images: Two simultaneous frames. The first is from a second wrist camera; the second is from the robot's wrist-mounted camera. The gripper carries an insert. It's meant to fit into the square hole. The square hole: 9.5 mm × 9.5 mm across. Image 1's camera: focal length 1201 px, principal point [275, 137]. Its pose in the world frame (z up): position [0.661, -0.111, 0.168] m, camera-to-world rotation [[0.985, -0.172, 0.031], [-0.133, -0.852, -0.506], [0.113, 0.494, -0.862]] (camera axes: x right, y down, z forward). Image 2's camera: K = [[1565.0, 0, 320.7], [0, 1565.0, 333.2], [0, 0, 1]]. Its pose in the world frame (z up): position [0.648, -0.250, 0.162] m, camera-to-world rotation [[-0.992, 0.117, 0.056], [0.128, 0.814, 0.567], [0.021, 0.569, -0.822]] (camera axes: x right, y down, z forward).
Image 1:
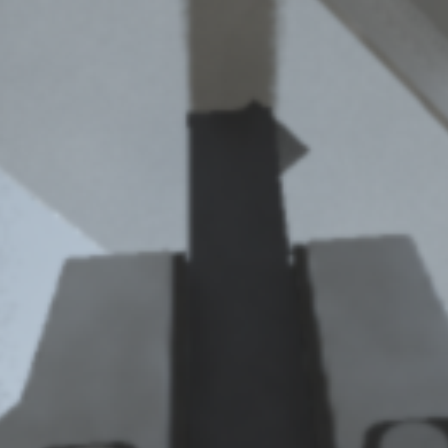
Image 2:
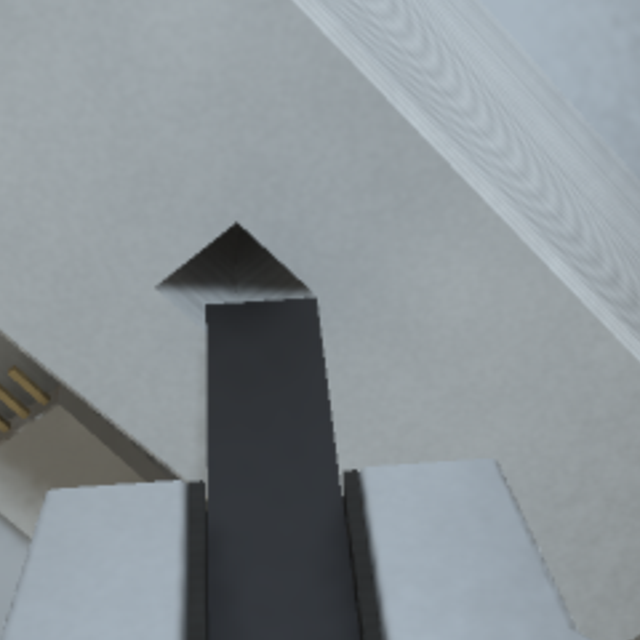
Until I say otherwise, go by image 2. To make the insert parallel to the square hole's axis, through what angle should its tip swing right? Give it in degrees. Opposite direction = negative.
3

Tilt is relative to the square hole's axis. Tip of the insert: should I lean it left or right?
Right.

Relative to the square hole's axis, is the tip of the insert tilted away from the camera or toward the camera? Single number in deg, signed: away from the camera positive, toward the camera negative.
3

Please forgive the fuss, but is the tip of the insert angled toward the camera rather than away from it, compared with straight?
No

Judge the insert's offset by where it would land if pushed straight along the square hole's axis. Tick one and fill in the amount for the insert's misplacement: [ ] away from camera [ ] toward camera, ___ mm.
Away from camera, 3.0 mm

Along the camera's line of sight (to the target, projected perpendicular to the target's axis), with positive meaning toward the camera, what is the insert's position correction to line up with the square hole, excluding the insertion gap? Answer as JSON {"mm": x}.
{"mm": 3.0}

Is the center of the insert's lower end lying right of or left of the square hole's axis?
right
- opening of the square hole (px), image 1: [251, 151]
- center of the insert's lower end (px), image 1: [232, 145]
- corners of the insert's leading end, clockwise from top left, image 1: [186, 112], [272, 106], [275, 177], [193, 183]
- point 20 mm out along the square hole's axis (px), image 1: [271, 254]
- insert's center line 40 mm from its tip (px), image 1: [250, 416]
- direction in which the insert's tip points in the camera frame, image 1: [-0.07, -0.53, 0.84]
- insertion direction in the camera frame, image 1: [-0.11, -0.49, 0.86]
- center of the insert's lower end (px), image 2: [264, 347]
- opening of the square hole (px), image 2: [234, 290]
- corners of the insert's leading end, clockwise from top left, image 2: [205, 304], [316, 297], [321, 388], [214, 396]
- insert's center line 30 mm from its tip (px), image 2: [281, 590]
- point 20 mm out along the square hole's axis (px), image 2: [227, 440]
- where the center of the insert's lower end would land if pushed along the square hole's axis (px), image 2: [265, 321]
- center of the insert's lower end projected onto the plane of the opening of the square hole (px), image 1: [229, 128]

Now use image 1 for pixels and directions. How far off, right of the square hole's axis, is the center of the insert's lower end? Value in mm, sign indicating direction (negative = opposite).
-2.0

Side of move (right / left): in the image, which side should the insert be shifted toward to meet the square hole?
Right
